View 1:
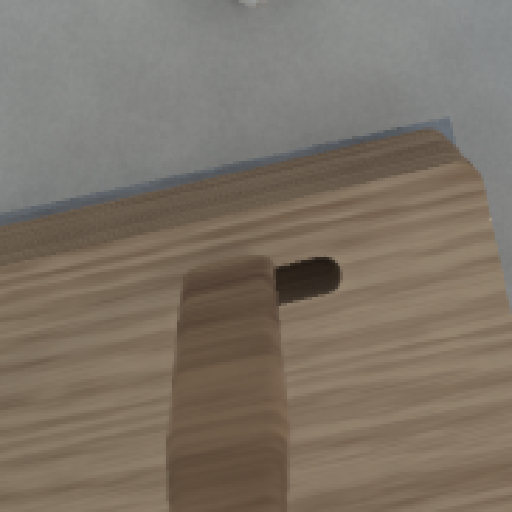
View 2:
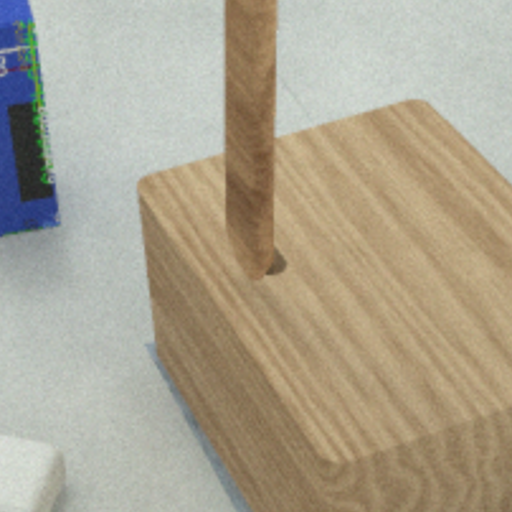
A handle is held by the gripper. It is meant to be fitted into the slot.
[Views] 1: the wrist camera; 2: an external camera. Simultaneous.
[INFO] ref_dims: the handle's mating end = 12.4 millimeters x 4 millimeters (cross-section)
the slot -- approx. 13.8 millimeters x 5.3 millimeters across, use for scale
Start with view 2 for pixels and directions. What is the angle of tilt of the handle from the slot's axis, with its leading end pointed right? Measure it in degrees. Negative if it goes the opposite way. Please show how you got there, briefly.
Leading end at (249, 266)
30 mm back along its center line: (249, 92)
If it were straight, that would be at (236, 94)
The difference has a component of 13.1 px right
At about 7.12 px/mm, that's 13.1 / 7.12 = 1.8 mm
Its rear end leans asin(1.8 / 30) = 3° that way, so its leading end points left
=> -3
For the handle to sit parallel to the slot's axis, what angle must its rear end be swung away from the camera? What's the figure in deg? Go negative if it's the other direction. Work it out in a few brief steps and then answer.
If it were straight, the handle would be seen about 53° from end-on
It's seen about 54° from end-on
Its rear end leans 54 - 53 = 1° away from the camera, so its leading end points toward the camera
=> -1
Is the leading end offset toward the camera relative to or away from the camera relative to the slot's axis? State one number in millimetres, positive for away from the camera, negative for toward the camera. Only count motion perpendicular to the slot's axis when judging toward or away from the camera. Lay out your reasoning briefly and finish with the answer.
View 2: leading end at (249, 266), slot at (259, 250)
View 1: leading end at (227, 267), slot at (292, 282)
Let g be the gap along the axis, d the offset away from view 2's camera, and s the offset to the right in view 2
s ≈ -1.8 mm
In view 2 it looks -2.3 mm out along the axis: 0.8 g + 0.59 d = -2.3
In view 1 it looks -8.3 mm across the axis (right is positive): 0.96 d - 0.29 s = -8.3
Solving: g = 3.9 mm, d = -9.2 mm
=> -9.2
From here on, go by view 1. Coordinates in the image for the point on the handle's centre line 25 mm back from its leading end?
(227, 323)
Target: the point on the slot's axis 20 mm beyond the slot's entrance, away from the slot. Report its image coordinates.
(298, 317)
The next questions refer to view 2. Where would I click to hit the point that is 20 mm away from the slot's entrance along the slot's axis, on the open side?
(252, 142)
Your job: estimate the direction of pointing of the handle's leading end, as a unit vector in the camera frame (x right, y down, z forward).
[0.02, 0.79, 0.62]
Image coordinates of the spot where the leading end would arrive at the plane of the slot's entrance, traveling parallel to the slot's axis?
(250, 287)
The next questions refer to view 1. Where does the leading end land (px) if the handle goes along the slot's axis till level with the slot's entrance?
(228, 261)
